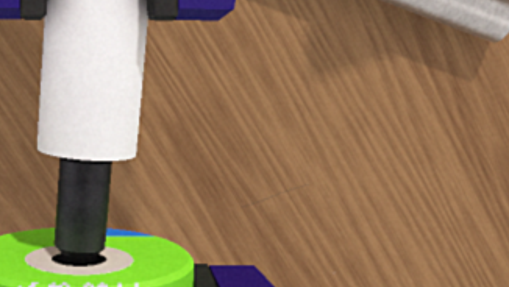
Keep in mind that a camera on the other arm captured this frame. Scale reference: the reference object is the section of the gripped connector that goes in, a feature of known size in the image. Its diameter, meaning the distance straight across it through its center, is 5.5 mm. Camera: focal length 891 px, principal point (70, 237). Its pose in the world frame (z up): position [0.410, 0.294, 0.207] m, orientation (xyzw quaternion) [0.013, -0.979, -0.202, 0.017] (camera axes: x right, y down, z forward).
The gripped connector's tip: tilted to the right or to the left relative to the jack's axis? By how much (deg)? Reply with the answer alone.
Left, 3°

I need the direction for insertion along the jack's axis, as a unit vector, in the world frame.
[-0.02, 0.99, 0.15]

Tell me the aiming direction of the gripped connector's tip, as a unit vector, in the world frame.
[0.04, 0.99, 0.15]
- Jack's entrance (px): (79, 259)
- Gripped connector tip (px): (79, 253)
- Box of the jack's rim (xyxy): [51, 251, 106, 267]
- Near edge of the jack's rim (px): (79, 267)
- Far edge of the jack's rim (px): (79, 251)
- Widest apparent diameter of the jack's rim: 55 px
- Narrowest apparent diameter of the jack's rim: 15 px
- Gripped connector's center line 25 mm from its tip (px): (96, 13)
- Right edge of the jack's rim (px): (106, 259)
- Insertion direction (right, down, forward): [-0.01, 0.97, 0.25]
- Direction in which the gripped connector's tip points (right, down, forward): [-0.07, 0.96, 0.25]

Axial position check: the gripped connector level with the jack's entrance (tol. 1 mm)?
Yes
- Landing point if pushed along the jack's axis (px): (79, 258)
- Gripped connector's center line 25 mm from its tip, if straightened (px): (81, 12)
